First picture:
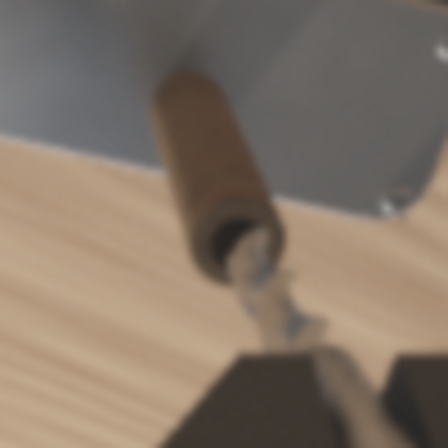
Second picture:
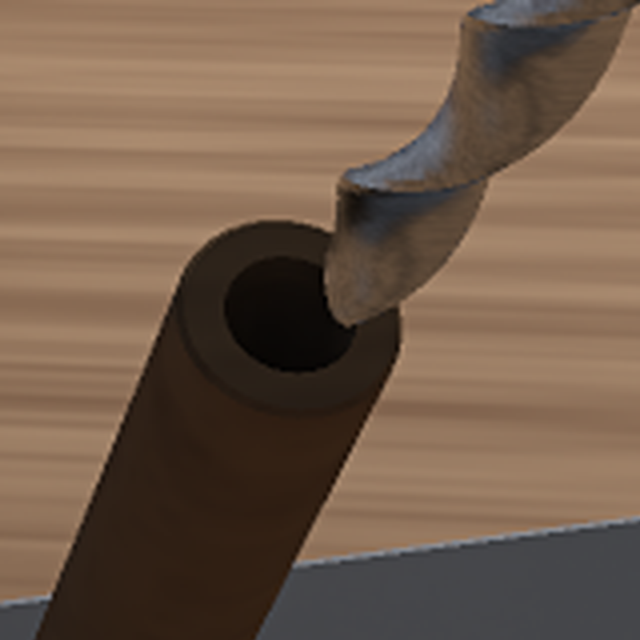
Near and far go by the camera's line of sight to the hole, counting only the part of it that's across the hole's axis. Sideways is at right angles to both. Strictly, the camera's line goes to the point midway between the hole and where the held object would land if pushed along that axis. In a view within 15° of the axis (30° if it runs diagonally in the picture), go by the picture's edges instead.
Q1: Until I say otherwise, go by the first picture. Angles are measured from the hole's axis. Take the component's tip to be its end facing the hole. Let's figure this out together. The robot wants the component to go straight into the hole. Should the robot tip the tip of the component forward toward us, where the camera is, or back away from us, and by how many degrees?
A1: Forward toward us, 9 degrees.

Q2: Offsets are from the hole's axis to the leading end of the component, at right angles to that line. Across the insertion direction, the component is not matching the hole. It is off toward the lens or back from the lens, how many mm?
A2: Toward the lens, 2.4 mm.

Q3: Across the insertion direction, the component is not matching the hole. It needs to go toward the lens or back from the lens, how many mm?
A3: Back from the lens, 2.4 mm.
